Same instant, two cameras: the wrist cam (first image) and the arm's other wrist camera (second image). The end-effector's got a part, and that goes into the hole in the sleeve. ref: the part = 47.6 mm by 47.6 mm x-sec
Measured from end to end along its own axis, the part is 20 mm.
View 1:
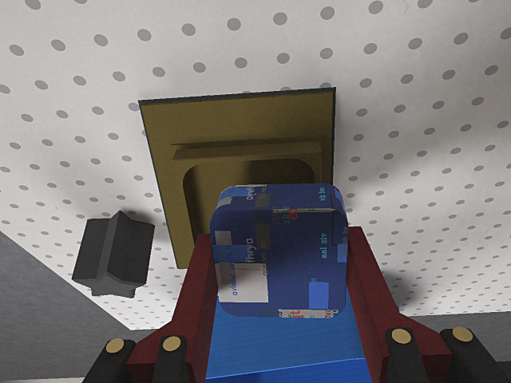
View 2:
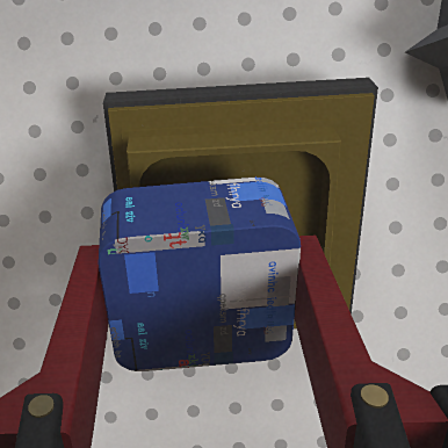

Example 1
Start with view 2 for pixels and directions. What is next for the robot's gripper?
Swing the part's back end 4° to the left and 6° toward the viewer, pivoting on its leading end. Shift the part 11.9 mm to the right and 3.4 mm away from the viewer. Then guide it straight in.
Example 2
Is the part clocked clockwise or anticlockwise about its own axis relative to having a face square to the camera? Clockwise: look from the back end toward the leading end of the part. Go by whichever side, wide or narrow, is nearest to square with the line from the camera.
clockwise
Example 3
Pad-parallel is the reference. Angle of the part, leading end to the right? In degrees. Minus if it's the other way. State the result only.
-4
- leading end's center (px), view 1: (281, 237)
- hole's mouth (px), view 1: (251, 217)
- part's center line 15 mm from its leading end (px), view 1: (280, 259)
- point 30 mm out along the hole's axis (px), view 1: (249, 264)
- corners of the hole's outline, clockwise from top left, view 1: (178, 164), (315, 156), (315, 262), (198, 267)
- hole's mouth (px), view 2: (233, 235)
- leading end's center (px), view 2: (193, 252)
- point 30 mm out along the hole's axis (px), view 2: (244, 302)
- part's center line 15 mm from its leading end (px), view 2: (199, 291)
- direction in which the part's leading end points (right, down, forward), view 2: [-0.05, -0.56, 0.82]
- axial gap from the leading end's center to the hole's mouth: 11.3 mm
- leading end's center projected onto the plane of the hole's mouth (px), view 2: (192, 229)
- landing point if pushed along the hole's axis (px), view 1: (280, 220)
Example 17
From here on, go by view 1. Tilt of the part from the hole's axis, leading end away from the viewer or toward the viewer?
away
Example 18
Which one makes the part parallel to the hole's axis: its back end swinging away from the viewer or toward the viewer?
away
